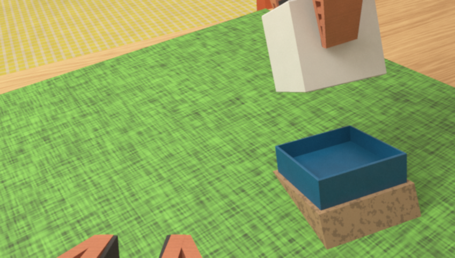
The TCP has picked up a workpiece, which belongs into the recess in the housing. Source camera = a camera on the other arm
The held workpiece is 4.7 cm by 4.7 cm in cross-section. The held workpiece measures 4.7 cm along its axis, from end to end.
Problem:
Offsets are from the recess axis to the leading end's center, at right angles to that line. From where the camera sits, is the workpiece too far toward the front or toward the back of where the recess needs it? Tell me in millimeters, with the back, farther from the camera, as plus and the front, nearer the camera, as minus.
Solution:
+4.0 mm
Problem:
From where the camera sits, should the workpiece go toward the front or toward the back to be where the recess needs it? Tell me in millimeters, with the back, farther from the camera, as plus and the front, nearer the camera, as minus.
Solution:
-4.0 mm
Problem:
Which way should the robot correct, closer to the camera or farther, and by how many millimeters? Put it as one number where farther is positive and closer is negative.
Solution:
-4.0 mm
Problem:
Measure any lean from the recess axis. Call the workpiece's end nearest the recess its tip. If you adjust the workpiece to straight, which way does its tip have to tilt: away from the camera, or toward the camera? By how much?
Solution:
Away from the camera, 12 degrees
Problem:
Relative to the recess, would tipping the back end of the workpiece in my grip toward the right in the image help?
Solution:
Yes
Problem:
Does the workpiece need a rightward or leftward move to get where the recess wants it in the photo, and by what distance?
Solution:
Rightward, 2.4 mm
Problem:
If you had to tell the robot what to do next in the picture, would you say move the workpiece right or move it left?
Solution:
I'd say move it right.
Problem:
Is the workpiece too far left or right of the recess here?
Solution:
left
